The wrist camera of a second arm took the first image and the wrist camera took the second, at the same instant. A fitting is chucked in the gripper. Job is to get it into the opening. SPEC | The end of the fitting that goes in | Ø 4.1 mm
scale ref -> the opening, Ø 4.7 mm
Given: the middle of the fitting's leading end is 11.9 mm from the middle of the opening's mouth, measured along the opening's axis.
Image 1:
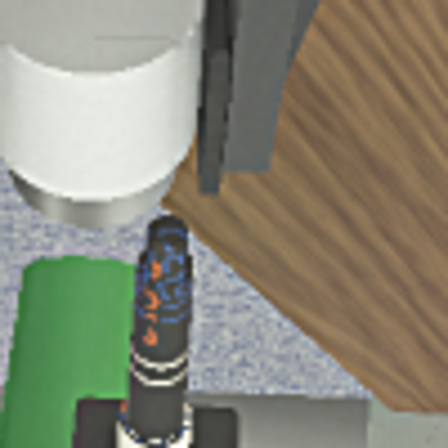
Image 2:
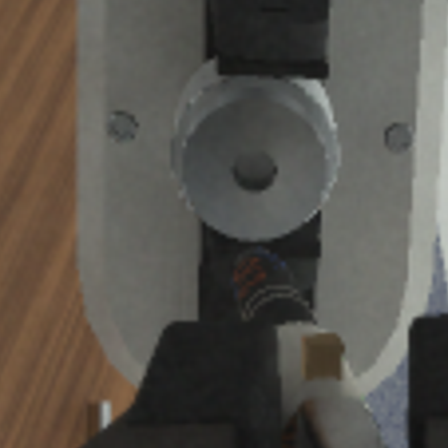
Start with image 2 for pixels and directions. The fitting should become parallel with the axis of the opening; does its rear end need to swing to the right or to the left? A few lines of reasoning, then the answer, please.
Tip at (255, 266)
50 mm back along its center line: (327, 438)
If it were straight, that would be at (255, 446)
The difference has a component of 72.4 px to the right
At about 13.16 px/mm, that's 72.4 / 13.16 = 5.5 mm
Its rear end leans asin(5.5 / 50) = 6° that way, so its tip points to the left
Answer: left
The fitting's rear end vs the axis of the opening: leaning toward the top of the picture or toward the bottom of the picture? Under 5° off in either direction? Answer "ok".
ok
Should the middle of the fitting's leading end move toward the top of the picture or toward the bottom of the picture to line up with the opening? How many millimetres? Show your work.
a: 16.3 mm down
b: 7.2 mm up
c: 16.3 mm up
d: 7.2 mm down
Tip at (255, 266), opening at (254, 170)
Gap along the axis ≈ 11.9 mm
Pushed straight in, it lands at (255, 236)
Its miss has a component of 65.5 px toward the bottom of the picture
Scale that way ≈ 9.16 px/mm
Offset = 65.5 / 9.16 = 7.2 mm
Answer: b
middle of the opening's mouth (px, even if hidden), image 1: (92, 156)
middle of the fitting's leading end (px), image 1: (167, 230)
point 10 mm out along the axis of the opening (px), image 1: (92, 216)
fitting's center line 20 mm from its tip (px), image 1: (159, 352)
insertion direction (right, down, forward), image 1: [0.00, -0.59, -0.81]
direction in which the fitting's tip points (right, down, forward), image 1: [0.01, -0.68, -0.74]
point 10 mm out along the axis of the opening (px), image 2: (254, 193)
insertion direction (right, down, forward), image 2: [-0.09, -0.31, 0.94]
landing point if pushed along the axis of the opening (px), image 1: (171, 159)
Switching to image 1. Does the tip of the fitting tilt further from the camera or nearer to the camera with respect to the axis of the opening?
further
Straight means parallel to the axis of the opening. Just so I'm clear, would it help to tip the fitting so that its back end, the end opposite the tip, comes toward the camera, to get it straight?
No
